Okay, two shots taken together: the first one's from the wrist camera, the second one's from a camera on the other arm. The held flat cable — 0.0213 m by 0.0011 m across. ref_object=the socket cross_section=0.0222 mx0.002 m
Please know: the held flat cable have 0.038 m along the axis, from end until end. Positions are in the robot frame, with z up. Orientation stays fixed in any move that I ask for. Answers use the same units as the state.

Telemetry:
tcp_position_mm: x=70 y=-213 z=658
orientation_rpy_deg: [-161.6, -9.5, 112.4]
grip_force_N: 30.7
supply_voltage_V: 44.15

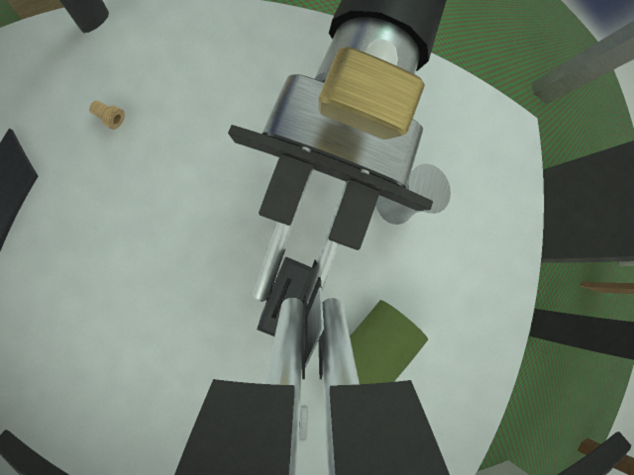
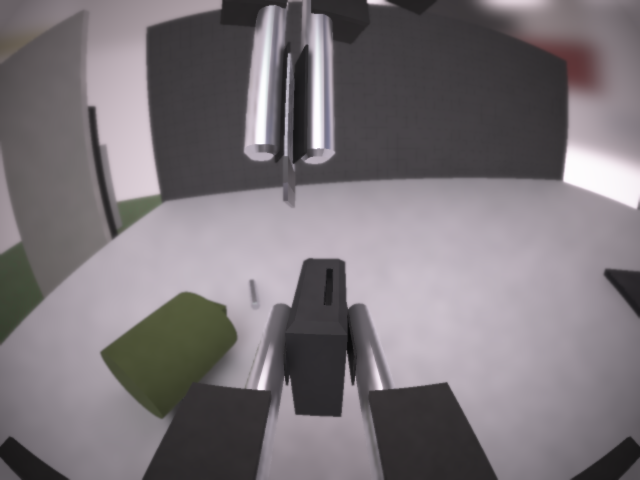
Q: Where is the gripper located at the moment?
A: x=70 y=-213 z=658
